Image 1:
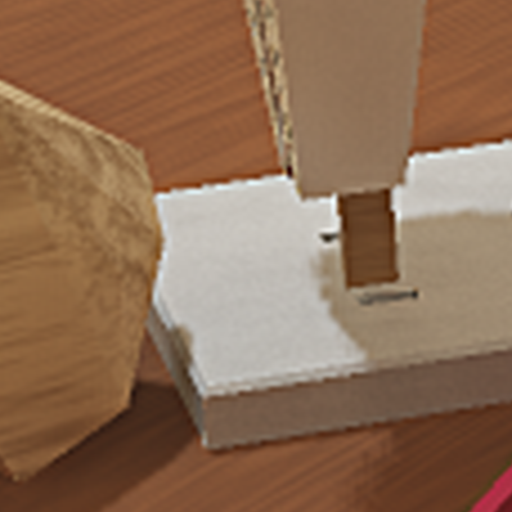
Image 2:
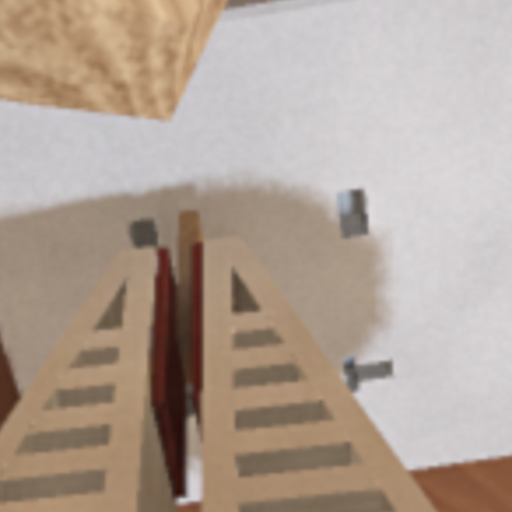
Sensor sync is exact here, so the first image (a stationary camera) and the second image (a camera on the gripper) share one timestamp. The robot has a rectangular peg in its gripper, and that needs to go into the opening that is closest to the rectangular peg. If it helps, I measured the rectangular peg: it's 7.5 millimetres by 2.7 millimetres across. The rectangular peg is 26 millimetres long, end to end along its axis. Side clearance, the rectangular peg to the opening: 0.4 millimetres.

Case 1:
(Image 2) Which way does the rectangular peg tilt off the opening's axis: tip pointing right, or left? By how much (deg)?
right, 2 degrees
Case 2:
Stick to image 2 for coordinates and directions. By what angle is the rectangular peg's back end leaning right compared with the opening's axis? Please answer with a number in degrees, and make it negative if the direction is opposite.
-2
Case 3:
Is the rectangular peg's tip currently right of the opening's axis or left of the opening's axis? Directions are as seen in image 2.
right
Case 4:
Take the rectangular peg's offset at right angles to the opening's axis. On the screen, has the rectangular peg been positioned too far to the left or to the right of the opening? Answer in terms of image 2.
It has been positioned too far to the right.
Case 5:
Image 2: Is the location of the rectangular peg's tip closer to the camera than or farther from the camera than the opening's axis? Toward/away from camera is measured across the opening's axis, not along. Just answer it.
closer
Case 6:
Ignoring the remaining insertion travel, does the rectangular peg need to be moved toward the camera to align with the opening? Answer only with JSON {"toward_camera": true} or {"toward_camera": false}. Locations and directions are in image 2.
{"toward_camera": false}
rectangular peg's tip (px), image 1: x=371, y=281
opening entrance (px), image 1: x=388, y=296
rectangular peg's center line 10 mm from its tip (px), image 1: x=366, y=216
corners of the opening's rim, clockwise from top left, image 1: x=357, y=297, x=414, y=288, x=420, y=296, x=362, y=305
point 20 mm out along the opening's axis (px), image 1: x=377, y=161
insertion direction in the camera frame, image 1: [0.09, 0.95, 0.30]
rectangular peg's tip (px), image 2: x=192, y=234
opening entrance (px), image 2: x=147, y=247
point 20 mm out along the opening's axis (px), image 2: x=149, y=341
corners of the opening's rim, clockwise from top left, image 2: x=128, y=223, x=153, y=219, x=165, y=269, x=140, y=273
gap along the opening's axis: 0 mm
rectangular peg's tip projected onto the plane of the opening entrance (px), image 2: x=192, y=233
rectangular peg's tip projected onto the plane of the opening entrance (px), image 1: x=371, y=283
